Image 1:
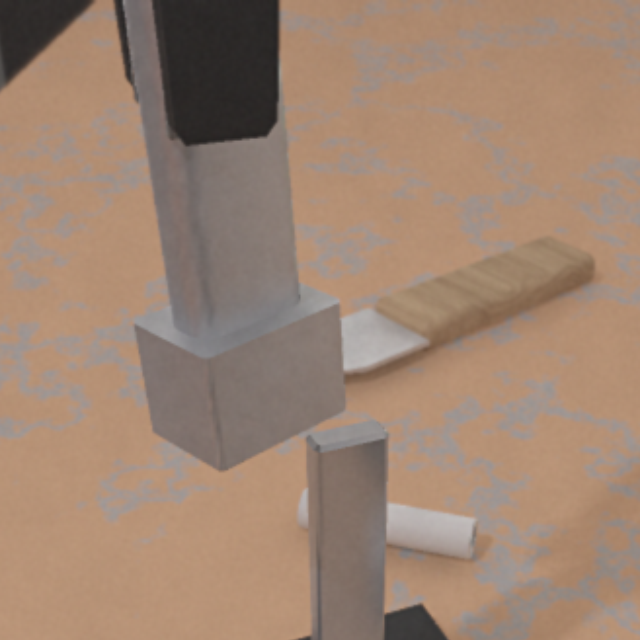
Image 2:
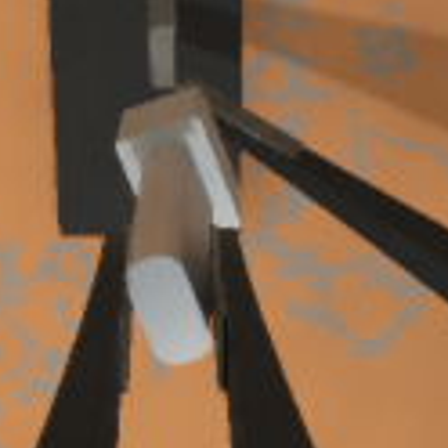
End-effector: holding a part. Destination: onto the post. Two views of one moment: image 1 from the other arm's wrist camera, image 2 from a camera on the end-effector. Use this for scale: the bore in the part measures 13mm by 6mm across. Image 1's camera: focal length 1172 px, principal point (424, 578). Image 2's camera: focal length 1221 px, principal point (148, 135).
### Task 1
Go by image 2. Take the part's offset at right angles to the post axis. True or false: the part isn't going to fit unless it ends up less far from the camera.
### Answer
True

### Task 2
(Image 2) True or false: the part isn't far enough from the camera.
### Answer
False

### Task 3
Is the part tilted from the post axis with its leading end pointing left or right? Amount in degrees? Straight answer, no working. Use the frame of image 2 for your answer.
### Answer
right, 3°

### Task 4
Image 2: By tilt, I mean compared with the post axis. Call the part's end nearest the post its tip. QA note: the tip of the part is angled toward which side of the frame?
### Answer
Right

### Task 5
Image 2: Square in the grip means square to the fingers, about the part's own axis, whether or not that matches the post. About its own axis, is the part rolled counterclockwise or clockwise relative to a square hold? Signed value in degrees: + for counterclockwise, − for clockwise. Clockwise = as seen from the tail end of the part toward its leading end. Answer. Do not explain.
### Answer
20

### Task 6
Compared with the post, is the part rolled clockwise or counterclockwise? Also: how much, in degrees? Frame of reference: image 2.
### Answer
counterclockwise, 20°

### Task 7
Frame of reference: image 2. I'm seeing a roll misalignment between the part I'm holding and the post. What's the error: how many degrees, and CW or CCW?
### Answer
20° CCW

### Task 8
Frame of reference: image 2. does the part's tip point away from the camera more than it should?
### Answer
no

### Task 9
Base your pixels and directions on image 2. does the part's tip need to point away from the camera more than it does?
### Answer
yes
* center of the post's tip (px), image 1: (347, 432)
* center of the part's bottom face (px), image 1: (250, 420)
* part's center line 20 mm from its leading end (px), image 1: (234, 283)
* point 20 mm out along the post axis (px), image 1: (347, 308)
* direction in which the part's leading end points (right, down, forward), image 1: [0.01, 0.79, 0.61]
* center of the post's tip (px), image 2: (163, 59)
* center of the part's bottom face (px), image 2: (181, 151)
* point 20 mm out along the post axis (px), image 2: (163, 90)
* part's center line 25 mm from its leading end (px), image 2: (176, 206)
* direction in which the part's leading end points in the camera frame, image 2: [0.06, -0.36, 0.93]
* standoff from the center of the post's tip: 7.5 mm
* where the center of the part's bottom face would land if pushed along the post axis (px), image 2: (180, 138)
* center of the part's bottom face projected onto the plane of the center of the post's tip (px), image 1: (253, 466)

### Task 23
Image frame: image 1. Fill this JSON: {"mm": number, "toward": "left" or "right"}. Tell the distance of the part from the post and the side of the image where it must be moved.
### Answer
{"mm": 13.7, "toward": "right"}

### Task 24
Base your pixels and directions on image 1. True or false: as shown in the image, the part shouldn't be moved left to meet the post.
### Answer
True
